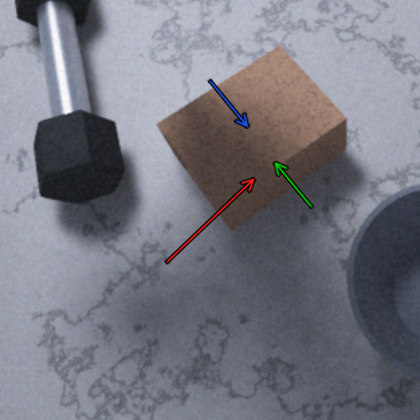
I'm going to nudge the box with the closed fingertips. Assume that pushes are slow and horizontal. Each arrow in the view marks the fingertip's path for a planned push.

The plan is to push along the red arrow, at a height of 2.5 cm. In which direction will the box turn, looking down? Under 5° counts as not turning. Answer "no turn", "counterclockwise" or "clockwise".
counterclockwise
